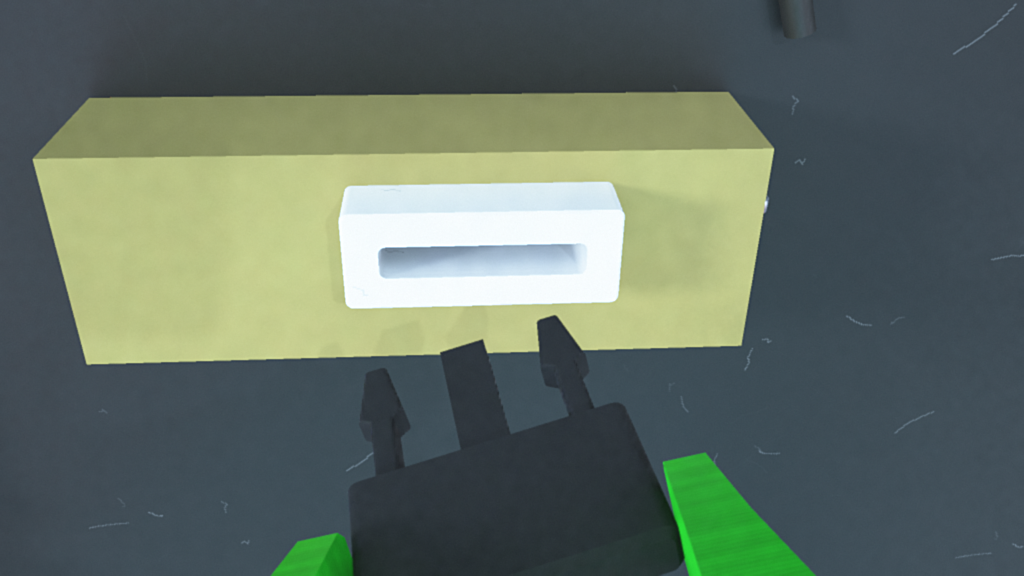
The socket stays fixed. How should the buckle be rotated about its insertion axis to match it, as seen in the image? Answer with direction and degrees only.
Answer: clockwise 14 degrees
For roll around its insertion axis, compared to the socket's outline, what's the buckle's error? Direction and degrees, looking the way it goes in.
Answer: Counterclockwise 14°
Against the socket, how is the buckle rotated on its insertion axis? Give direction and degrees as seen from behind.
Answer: Anticlockwise 14°
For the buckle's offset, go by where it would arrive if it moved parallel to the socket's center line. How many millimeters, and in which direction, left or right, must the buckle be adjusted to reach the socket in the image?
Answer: 4 mm, right
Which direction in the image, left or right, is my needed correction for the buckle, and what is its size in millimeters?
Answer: Right, 4 mm
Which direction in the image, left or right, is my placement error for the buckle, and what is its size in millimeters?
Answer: Left, 4 mm
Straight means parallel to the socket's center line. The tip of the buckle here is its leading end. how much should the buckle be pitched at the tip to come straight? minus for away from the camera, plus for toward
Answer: -3°
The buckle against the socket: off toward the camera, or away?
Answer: away
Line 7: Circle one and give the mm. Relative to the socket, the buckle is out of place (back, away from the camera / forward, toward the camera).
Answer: Back, away from the camera, 5 mm
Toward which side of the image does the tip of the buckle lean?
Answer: Left
